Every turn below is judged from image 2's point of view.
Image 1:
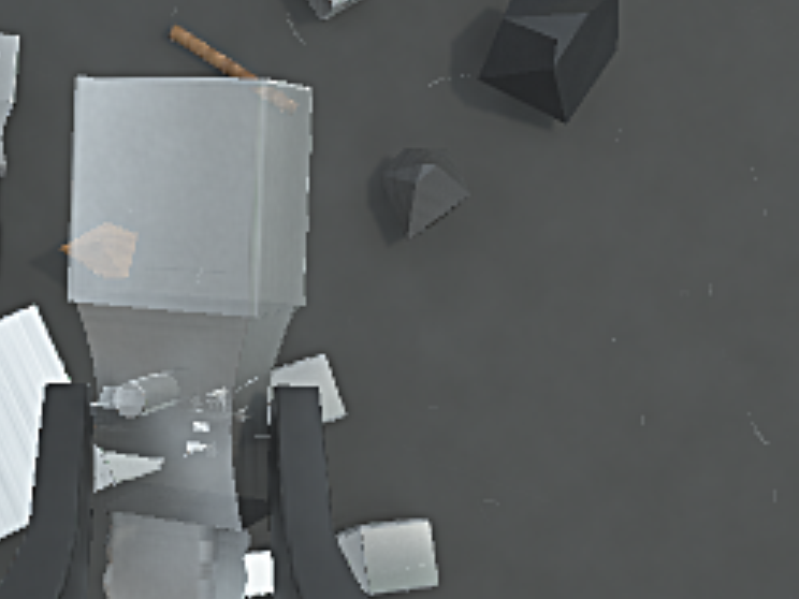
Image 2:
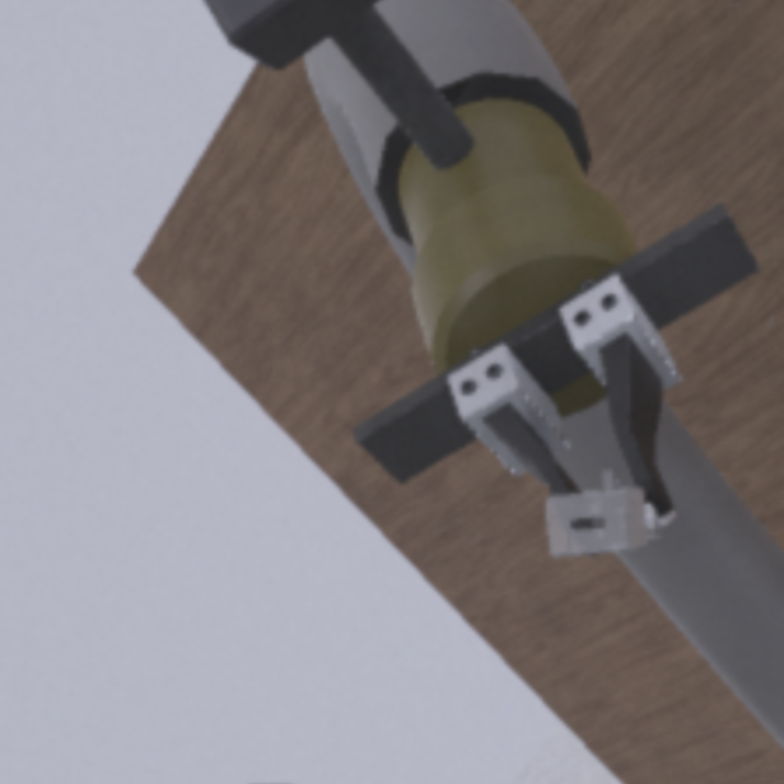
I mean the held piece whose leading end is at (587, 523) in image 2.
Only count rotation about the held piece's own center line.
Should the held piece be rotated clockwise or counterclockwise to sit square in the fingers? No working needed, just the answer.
counterclockwise

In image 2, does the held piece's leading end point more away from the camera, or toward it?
toward
